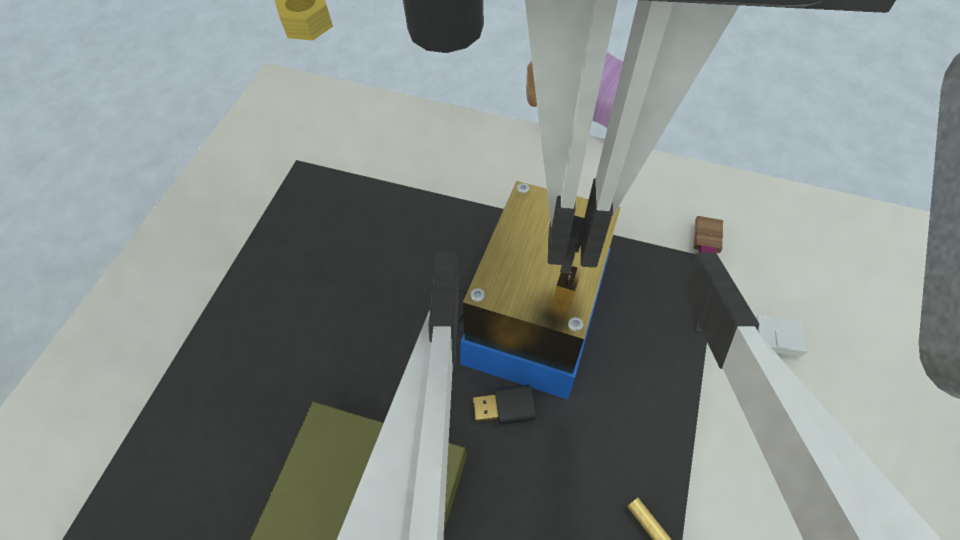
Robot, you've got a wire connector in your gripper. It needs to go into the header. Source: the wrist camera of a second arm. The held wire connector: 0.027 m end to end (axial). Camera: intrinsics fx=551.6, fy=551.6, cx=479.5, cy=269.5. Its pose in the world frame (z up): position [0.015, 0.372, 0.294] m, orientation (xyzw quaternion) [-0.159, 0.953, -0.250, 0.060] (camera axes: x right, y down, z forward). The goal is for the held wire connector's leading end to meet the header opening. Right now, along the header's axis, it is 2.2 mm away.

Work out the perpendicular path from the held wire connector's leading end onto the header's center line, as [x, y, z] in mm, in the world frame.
[-2.4, 4.1, 0.5]
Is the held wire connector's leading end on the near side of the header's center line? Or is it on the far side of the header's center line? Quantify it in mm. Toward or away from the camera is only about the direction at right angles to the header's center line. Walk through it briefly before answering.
Tip at (567, 264), header at (569, 275)
Gap along the axis ≈ 2.2 mm
Pushed straight in, it lands at (566, 267)
Its miss has a component of 7.4 px to the far side
Scale that way ≈ 1.72 px/mm
Offset = 7.4 / 1.72 = 4.3 mm
Answer: Far side, 4.3 mm
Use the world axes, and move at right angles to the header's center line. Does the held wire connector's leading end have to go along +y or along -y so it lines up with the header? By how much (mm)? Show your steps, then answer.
Move right ≈ 2.1 mm, along [-1.00, -0.07, -0.01]
Move to the far side ≈ -4.3 mm, along [0.07, -0.99, -0.11]
y: 2.1 × -0.07 + -4.3 × -0.99 = 4.1 mm
Answer: +y, 4.1 mm
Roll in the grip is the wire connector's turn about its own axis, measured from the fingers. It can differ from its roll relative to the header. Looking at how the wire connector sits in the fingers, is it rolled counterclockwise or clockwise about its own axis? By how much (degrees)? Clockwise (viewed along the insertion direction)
Clockwise, 13°
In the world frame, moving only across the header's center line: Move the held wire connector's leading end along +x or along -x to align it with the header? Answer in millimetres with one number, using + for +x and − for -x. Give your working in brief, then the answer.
Move right ≈ 2.1 mm, along [-1.00, -0.07, -0.01]
Move to the far side ≈ -4.3 mm, along [0.07, -0.99, -0.11]
x: 2.1 × -1.0 + -4.3 × 0.07 = -2.4 mm
Answer: -2.4
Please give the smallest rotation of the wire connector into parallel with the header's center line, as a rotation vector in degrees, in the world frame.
[0, 0, 0]
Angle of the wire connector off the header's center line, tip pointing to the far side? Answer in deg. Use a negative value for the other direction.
0
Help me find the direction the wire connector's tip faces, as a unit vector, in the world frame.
[0.00, 0.11, -0.99]
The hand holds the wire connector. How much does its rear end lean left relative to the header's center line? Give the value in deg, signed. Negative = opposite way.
0
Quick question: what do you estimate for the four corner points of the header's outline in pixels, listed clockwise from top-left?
(567, 264), (577, 267), (571, 286), (560, 283)
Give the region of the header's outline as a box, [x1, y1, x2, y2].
[560, 264, 577, 286]
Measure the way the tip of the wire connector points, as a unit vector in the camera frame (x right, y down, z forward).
[-0.01, 0.59, 0.81]
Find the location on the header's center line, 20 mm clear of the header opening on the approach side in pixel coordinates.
(575, 249)
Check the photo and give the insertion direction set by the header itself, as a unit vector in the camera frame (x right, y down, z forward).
[0.00, 0.58, 0.81]
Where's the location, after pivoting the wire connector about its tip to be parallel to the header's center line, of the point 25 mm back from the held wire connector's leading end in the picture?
(574, 230)
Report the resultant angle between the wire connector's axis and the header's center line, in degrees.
0°
